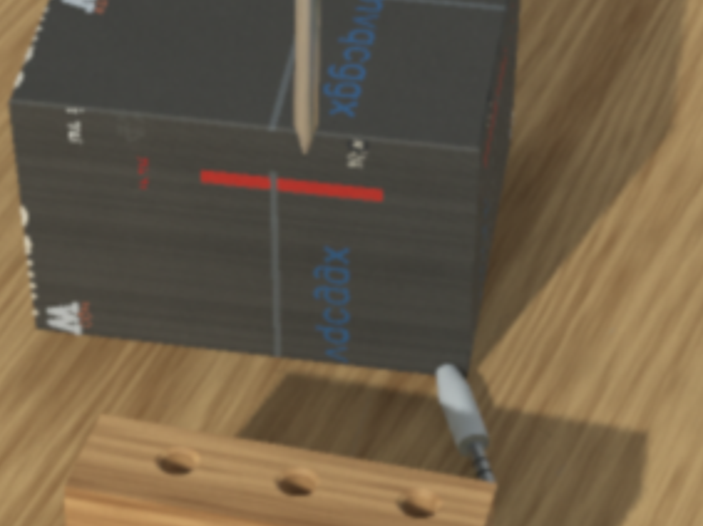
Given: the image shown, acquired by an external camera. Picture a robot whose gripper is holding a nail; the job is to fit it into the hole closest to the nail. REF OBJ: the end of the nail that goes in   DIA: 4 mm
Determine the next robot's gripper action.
It's lined up and straight, so slide it straight in.
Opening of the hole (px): (297, 482)
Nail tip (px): (305, 153)
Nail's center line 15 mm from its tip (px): (306, 77)
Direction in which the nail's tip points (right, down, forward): [-0.02, 0.77, 0.63]
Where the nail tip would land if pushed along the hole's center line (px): (295, 481)
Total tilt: 1°
